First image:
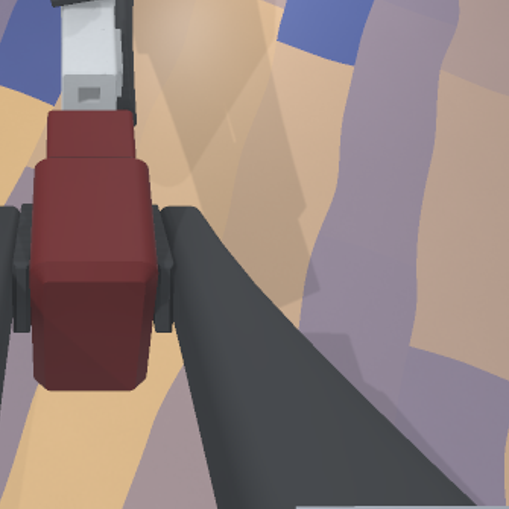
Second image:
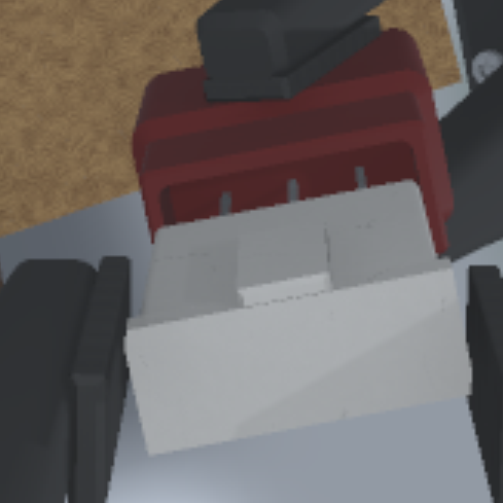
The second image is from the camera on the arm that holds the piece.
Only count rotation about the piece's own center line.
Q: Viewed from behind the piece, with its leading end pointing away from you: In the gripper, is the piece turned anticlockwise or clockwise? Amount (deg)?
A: 13° anticlockwise
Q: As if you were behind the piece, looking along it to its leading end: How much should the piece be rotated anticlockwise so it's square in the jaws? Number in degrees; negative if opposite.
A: -13
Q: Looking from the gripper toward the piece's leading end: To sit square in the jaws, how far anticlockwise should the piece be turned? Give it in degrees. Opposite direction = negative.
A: -13
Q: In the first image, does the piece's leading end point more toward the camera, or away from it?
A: Toward
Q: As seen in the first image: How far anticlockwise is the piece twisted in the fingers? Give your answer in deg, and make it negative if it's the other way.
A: -13
